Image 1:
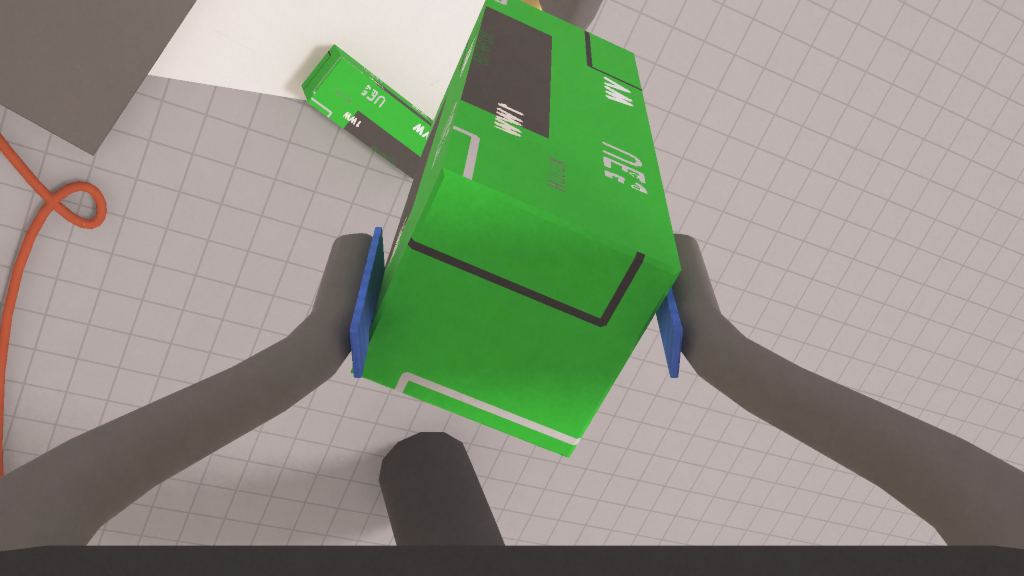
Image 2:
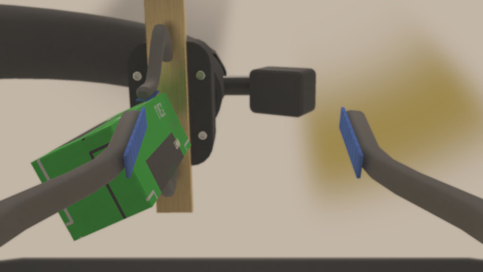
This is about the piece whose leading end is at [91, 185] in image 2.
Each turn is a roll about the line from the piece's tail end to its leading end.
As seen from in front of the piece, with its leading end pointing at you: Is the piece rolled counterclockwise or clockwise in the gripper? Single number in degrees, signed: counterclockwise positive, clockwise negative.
24

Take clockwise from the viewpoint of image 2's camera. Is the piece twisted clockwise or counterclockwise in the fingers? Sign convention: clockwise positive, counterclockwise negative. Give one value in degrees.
-24
